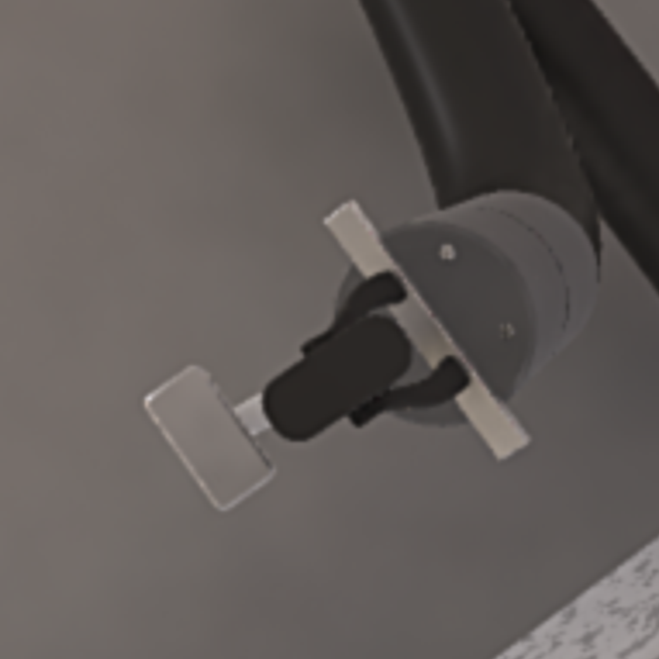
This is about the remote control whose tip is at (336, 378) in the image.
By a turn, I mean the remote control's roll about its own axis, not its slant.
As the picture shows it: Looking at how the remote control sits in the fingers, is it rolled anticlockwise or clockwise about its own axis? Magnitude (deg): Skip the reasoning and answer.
0 deg
